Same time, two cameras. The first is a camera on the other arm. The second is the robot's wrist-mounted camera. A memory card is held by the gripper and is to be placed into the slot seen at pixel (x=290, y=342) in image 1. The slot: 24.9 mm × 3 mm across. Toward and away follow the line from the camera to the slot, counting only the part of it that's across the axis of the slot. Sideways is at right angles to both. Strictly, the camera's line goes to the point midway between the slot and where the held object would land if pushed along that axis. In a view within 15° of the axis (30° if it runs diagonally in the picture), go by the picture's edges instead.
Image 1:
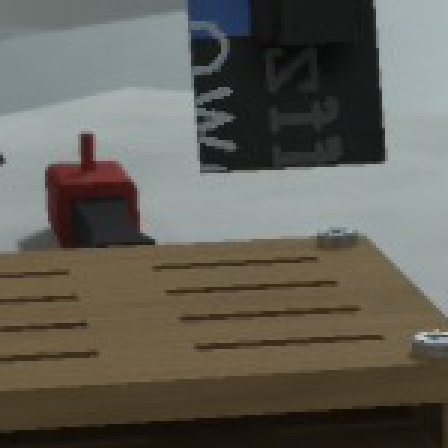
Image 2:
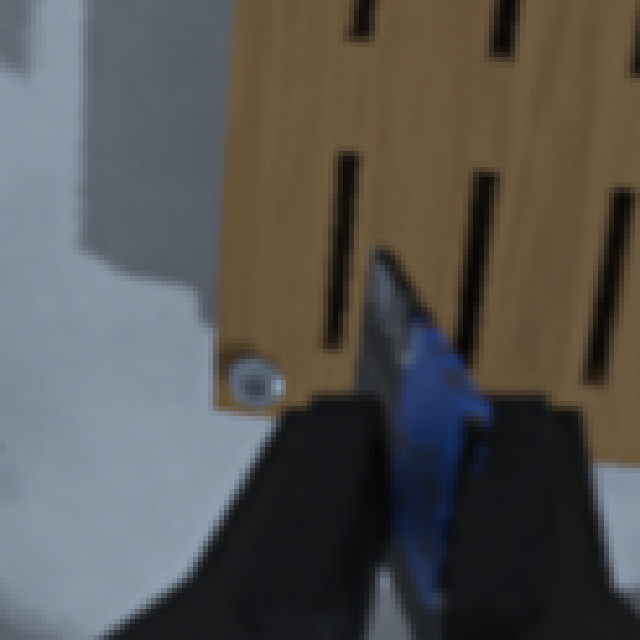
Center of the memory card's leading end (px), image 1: x=293, y=167
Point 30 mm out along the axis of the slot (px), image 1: x=285, y=105
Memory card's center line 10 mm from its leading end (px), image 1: x=287, y=88
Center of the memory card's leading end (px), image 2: x=365, y=357
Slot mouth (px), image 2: x=339, y=254
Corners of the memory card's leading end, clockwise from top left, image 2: x=370, y=246, x=391, y=247, x=361, y=460, x=341, y=460
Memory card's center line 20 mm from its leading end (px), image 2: x=414, y=462
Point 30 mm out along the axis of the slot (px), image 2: x=286, y=370
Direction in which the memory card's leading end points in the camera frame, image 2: [-0.32, -0.28, 0.91]
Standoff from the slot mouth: 21.1 mm
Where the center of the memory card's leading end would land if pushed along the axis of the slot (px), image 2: x=392, y=277
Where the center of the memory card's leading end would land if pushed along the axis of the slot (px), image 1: x=296, y=329
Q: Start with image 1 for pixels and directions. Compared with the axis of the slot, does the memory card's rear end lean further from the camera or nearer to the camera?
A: Further
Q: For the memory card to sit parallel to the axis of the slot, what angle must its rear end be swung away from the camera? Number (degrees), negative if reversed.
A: -20
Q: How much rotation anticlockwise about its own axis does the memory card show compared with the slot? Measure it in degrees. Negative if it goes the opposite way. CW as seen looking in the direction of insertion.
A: -2
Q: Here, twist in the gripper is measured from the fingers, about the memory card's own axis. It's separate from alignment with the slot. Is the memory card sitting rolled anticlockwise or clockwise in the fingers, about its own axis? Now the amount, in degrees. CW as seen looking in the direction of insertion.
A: 12 degrees clockwise
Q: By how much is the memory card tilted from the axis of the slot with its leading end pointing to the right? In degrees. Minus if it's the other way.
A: 4
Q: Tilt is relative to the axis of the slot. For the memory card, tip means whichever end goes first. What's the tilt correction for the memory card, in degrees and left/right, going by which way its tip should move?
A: 4° left
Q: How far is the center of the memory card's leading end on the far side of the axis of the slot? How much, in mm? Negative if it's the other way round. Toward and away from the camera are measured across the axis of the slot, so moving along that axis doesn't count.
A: 6.6
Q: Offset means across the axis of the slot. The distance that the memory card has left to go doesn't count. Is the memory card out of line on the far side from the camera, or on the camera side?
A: On the far side from the camera, 6.6 mm.
